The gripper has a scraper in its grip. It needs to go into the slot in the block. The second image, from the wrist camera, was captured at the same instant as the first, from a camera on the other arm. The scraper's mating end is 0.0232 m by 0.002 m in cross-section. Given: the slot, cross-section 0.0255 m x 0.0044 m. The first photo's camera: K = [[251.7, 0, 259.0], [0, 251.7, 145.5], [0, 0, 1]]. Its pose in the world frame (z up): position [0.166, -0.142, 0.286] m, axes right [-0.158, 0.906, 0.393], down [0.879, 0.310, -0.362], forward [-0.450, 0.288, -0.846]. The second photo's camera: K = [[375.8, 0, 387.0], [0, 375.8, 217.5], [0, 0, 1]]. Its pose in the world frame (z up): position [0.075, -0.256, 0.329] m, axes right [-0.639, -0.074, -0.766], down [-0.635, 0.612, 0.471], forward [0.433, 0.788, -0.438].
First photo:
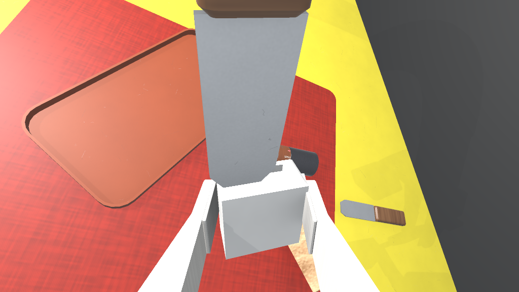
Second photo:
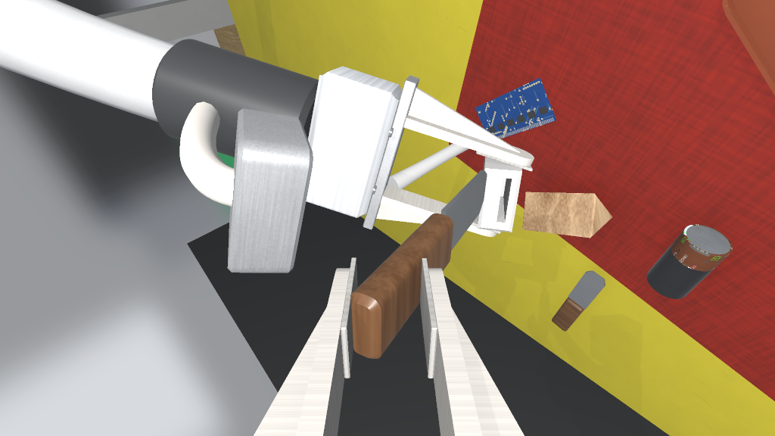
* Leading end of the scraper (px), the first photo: (242, 183)
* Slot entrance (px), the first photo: (256, 171)
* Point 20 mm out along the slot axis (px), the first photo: (257, 130)
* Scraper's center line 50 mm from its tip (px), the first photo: (250, 58)
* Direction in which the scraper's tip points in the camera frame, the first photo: [-0.09, 0.68, 0.73]
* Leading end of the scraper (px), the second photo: (484, 187)
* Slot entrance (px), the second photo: (503, 200)
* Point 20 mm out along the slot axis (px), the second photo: (504, 217)
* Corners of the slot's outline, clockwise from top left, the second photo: (503, 178), (511, 178), (504, 222), (496, 221)
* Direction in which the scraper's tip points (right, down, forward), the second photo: [0.48, -0.39, 0.78]
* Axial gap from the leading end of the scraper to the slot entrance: 4 mm
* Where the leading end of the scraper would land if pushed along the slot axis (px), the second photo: (484, 184)
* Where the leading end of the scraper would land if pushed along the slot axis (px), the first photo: (242, 192)
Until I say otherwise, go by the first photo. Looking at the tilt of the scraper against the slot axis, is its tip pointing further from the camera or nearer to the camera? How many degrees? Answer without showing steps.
Further, 14.4°
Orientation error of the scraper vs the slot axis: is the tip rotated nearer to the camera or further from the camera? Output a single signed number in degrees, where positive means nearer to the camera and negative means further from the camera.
-14.4
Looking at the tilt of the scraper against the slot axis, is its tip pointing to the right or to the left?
Left
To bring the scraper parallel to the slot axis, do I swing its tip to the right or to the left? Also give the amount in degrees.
Right, 3.0°
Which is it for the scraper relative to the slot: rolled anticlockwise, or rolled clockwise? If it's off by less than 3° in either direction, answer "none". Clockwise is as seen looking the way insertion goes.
none
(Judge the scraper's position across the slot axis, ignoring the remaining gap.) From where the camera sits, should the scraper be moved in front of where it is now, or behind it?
behind
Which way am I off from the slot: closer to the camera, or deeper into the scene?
Closer to the camera.
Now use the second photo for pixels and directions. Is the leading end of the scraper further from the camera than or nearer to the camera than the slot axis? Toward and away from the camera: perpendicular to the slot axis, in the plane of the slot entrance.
Nearer
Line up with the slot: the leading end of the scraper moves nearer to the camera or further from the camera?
Further
